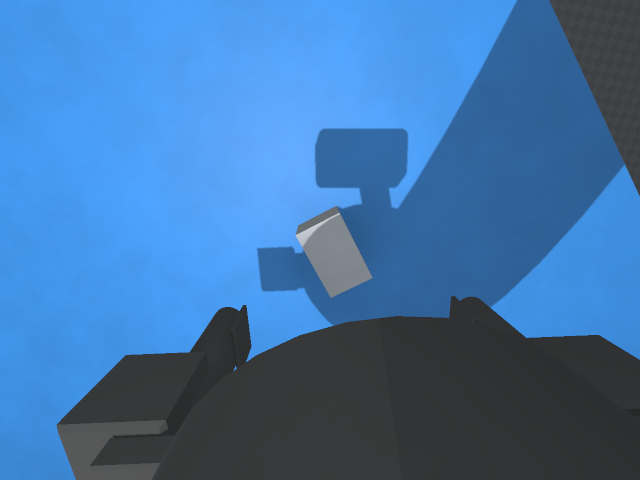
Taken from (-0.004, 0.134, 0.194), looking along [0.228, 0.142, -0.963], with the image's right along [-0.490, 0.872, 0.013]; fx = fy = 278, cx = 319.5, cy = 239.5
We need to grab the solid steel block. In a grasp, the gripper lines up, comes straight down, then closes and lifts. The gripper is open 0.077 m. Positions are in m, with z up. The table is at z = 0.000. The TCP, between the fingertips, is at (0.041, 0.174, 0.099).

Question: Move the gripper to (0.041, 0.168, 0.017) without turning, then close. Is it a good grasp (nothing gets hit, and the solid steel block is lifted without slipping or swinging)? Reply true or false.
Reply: true

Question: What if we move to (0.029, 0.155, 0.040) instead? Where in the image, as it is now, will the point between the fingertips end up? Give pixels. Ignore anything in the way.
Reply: (319, 234)

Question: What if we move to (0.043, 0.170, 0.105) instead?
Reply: (339, 330)

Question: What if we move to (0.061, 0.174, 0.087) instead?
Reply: (323, 340)

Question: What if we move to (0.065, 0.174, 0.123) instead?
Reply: (320, 419)
